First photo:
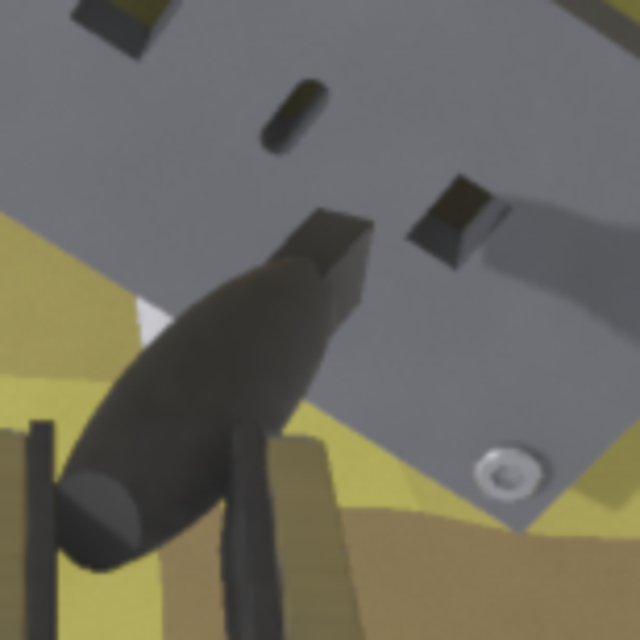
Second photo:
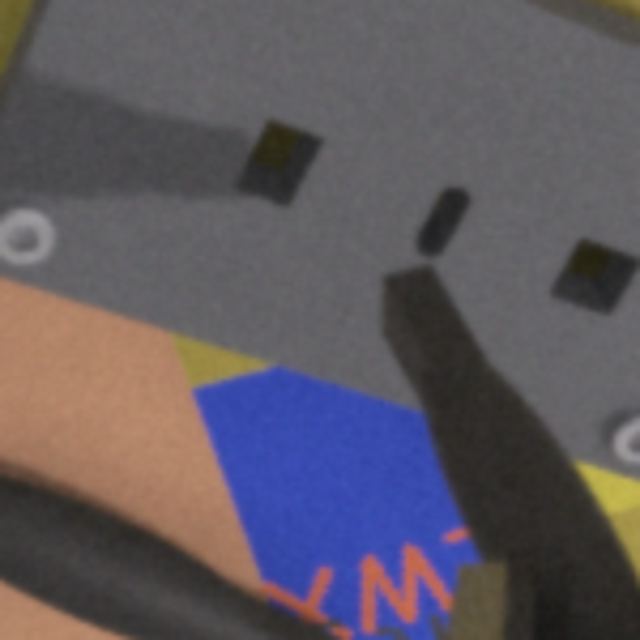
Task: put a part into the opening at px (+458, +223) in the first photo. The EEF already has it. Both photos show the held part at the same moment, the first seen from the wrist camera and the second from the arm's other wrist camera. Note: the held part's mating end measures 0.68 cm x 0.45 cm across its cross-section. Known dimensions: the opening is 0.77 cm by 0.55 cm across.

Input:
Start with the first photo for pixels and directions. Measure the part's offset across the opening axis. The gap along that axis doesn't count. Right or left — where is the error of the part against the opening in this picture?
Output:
Left

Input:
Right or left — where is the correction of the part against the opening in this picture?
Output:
Right

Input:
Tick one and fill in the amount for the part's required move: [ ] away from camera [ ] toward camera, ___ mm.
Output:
Away from camera, 5.2 mm

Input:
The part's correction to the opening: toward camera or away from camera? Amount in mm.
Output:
Away from camera, 5.2 mm.

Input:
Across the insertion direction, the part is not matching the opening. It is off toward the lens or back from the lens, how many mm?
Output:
Toward the lens, 5.2 mm.

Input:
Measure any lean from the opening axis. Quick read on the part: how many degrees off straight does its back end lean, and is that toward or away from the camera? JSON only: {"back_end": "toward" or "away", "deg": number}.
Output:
{"back_end": "toward", "deg": 10}

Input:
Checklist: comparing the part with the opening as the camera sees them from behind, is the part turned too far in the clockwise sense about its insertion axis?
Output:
No

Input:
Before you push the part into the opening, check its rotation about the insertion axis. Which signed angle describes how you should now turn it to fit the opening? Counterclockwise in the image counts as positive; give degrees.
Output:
-28°

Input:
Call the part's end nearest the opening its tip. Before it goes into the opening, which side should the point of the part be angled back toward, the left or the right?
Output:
It should be angled back toward the left.

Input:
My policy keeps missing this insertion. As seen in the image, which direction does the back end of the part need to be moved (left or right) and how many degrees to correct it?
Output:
Right, 13 degrees

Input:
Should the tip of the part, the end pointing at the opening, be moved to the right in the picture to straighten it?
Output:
No
